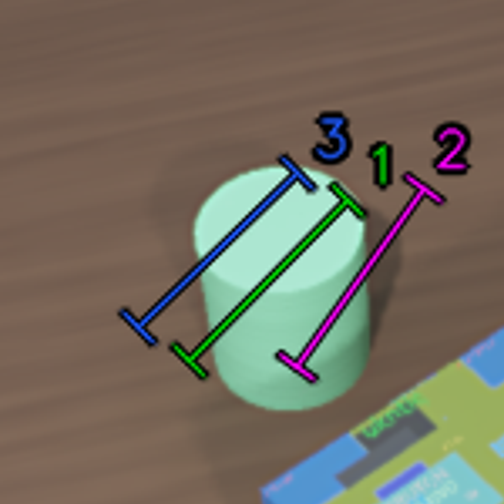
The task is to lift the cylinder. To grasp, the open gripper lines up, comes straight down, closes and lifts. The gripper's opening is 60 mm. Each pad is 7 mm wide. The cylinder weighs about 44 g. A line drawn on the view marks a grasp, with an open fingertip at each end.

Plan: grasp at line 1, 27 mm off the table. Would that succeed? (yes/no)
yes
